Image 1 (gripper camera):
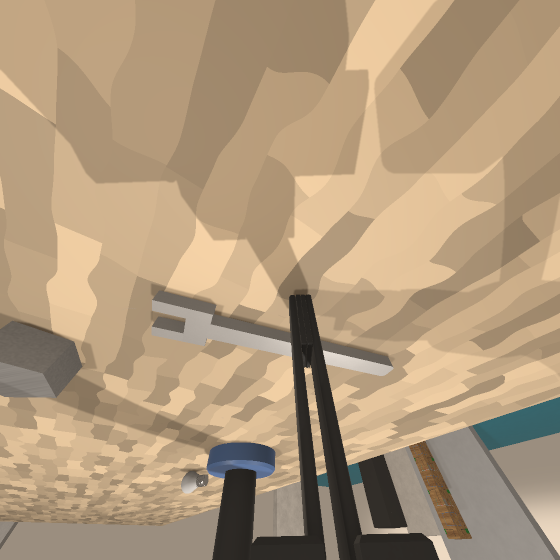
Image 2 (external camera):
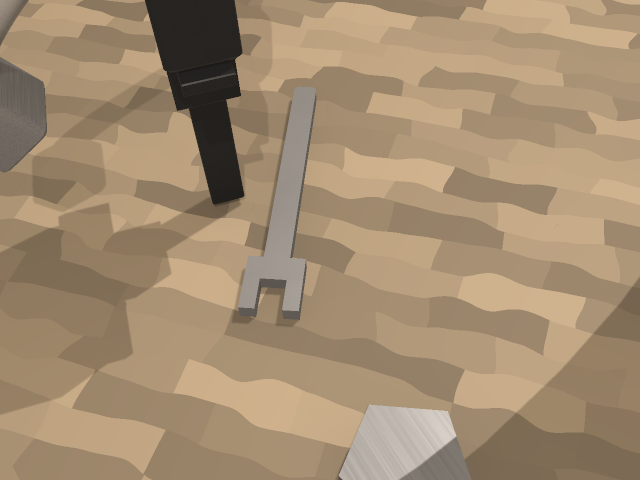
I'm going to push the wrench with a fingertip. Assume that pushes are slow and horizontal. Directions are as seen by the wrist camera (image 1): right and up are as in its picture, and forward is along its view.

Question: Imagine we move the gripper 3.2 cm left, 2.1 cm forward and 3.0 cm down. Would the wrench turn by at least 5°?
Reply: Yes.

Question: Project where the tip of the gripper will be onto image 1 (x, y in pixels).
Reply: [246, 347]
